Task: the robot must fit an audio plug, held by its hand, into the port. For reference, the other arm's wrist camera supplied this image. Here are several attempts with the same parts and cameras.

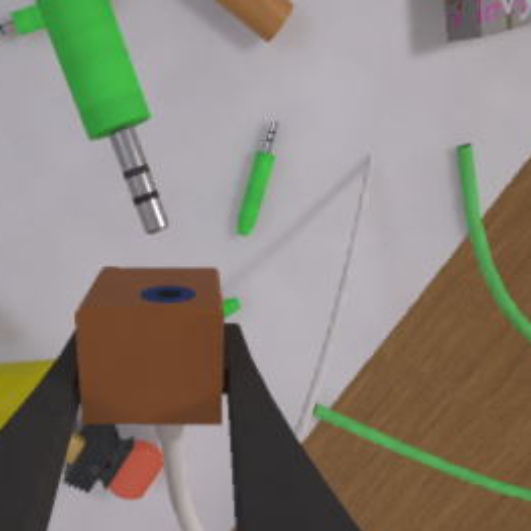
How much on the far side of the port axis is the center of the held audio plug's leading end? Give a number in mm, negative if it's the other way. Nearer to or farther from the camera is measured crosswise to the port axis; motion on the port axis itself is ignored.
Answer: -3.1
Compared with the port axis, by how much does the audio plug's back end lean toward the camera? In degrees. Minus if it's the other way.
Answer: -8.1
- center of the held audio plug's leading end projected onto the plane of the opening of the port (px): (159, 300)
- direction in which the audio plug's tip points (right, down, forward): [0.34, 0.91, 0.22]

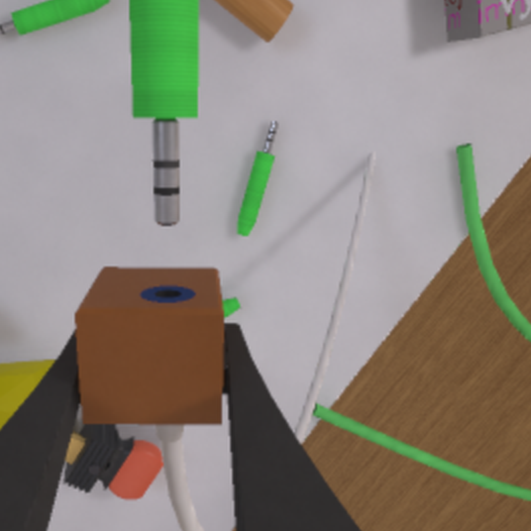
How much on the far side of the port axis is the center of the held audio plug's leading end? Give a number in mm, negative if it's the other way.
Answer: 0.0
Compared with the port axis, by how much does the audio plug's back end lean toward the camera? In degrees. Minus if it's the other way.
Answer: 0.0
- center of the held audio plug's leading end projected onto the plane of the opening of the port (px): (167, 294)
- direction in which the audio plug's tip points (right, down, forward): [0.00, 0.94, 0.35]

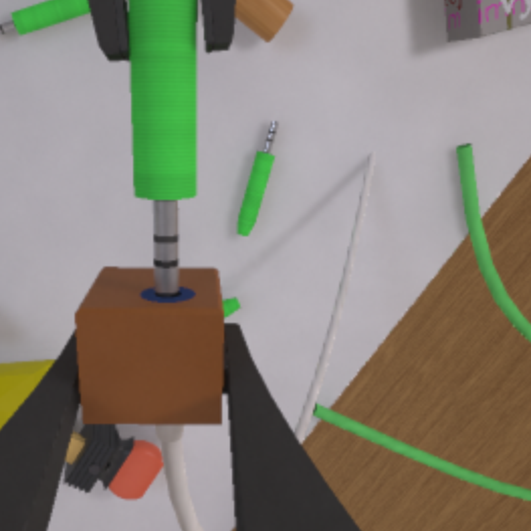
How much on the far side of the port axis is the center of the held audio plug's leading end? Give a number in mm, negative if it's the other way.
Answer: 0.0
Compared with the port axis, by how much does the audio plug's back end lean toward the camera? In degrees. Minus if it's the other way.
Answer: -0.1
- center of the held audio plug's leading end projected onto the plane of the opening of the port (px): (166, 294)
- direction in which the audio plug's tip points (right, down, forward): [0.00, 0.94, 0.35]

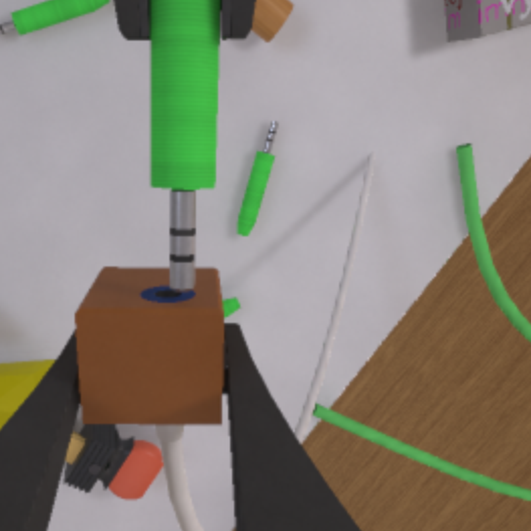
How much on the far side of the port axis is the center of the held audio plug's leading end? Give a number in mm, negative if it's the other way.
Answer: -3.3
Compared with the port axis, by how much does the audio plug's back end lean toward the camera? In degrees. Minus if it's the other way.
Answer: -3.6
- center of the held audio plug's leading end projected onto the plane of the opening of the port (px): (181, 301)
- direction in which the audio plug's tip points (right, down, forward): [-0.02, 0.96, 0.29]

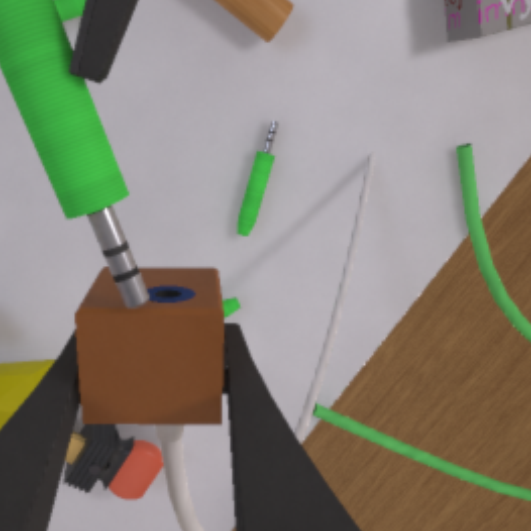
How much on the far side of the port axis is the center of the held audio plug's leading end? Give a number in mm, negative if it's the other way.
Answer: -6.3
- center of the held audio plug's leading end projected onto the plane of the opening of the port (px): (138, 308)
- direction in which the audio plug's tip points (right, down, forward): [0.33, 0.88, 0.34]

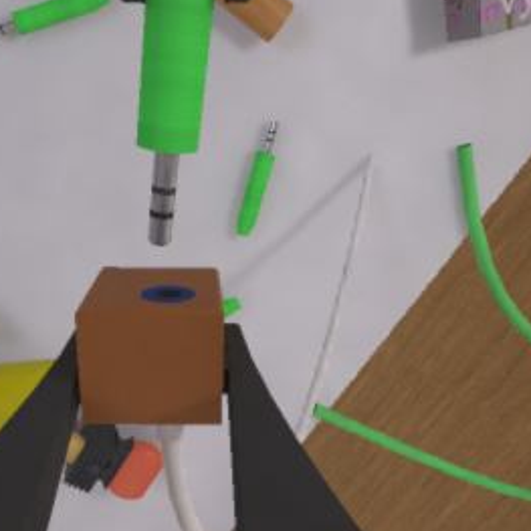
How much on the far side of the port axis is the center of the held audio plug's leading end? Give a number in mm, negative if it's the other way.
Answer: +4.6
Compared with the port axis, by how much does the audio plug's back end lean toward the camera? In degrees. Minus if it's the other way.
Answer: +6.8
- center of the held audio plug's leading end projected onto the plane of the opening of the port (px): (159, 285)
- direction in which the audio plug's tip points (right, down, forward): [-0.11, 0.89, 0.45]
